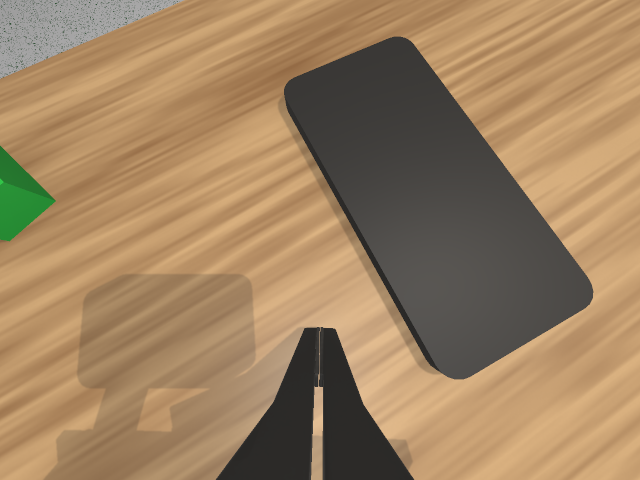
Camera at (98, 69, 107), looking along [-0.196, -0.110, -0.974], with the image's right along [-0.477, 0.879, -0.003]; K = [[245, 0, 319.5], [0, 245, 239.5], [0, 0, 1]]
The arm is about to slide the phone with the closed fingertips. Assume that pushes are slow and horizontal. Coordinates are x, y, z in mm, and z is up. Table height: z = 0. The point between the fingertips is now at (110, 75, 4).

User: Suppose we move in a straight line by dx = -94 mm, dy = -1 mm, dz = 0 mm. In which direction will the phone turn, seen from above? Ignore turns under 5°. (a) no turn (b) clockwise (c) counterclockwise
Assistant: b

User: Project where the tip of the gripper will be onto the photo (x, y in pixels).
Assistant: (413, 146)

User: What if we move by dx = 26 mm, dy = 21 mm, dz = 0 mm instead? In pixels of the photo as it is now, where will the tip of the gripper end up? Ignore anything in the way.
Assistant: (336, 426)

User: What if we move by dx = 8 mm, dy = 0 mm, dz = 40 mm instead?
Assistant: (303, 387)

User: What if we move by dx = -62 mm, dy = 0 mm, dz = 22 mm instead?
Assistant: (401, 180)
